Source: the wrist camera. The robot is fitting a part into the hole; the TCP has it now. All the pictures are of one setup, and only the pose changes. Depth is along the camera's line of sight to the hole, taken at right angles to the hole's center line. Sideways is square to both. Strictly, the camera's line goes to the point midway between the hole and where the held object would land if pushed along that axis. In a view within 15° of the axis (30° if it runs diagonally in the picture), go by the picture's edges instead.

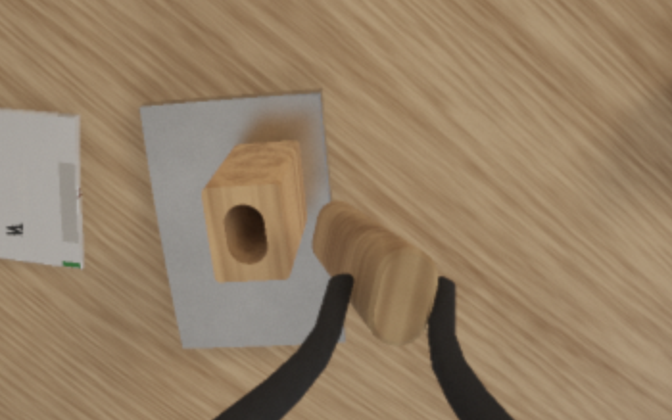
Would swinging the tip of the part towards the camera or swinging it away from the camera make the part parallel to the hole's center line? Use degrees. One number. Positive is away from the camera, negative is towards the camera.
-18
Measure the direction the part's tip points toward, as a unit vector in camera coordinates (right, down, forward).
[-0.28, -0.08, 0.96]
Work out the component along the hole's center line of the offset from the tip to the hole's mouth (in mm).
3 mm

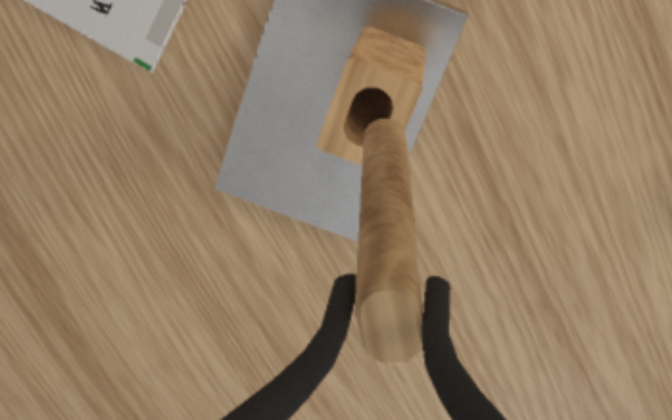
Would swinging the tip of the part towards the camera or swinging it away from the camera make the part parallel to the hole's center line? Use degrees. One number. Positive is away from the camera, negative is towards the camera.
1
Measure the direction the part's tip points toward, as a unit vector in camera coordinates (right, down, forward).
[-0.07, -0.42, 0.90]
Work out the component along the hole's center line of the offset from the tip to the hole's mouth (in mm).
12 mm

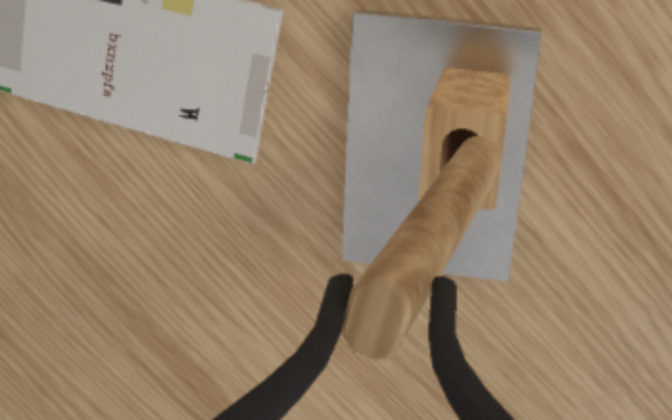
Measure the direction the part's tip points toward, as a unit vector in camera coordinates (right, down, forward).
[0.26, -0.35, 0.90]
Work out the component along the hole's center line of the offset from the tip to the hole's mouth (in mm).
9 mm

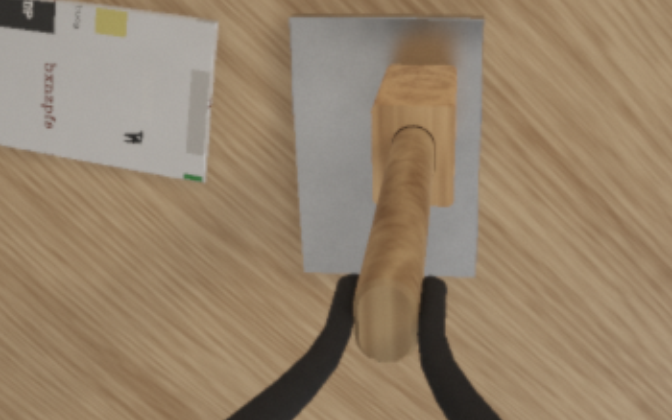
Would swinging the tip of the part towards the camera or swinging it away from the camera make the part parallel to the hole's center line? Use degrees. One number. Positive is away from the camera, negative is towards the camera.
0
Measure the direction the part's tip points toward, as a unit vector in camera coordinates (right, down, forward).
[0.02, -0.38, 0.92]
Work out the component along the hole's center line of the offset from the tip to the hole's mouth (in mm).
0 mm

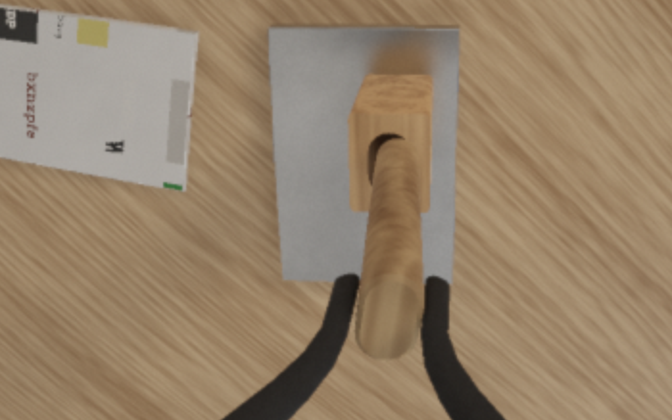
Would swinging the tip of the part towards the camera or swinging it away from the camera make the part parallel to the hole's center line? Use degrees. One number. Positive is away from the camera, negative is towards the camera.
-2
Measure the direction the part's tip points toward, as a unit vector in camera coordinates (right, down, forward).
[-0.04, -0.34, 0.94]
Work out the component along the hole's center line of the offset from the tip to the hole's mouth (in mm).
3 mm

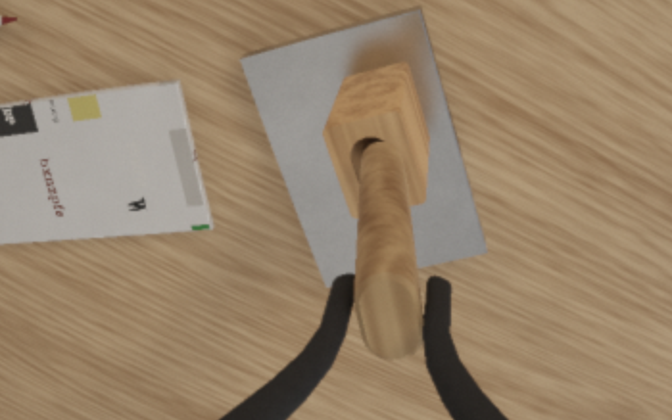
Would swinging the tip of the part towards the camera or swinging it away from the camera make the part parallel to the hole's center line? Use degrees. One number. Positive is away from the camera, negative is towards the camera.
-8
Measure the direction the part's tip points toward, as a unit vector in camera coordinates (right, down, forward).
[-0.08, -0.33, 0.94]
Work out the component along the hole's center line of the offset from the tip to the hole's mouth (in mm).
5 mm

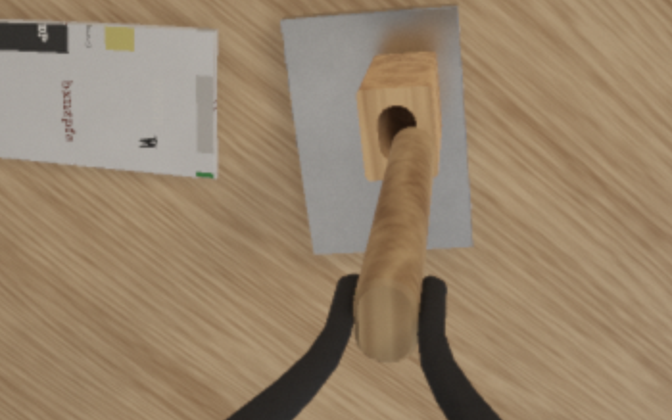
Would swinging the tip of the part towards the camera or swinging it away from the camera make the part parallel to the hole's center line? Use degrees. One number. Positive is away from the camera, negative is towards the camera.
0
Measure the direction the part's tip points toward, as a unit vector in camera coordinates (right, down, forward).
[0.02, -0.38, 0.92]
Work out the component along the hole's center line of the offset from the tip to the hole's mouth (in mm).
23 mm

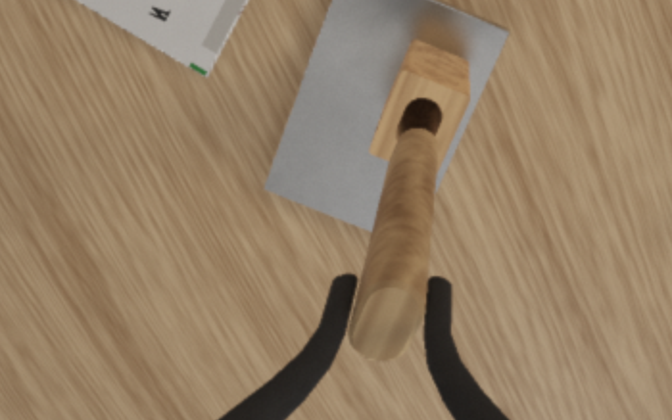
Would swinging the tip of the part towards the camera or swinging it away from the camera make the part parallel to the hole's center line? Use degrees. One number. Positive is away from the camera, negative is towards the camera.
0
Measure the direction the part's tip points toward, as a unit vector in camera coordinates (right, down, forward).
[0.02, -0.38, 0.92]
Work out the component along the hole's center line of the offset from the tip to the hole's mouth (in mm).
28 mm
